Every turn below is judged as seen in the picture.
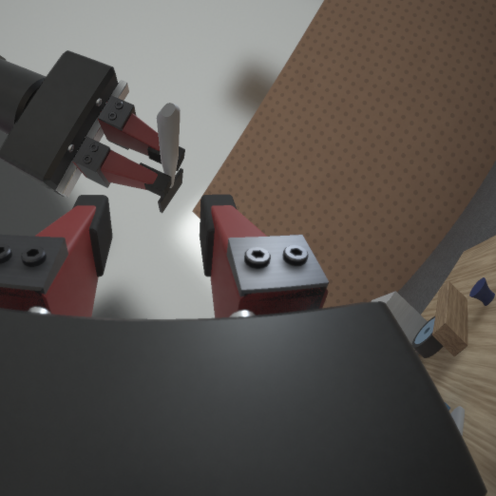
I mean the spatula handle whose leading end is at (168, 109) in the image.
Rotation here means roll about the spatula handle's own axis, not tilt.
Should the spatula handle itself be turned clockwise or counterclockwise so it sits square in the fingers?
counterclockwise
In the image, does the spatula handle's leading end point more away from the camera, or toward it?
toward
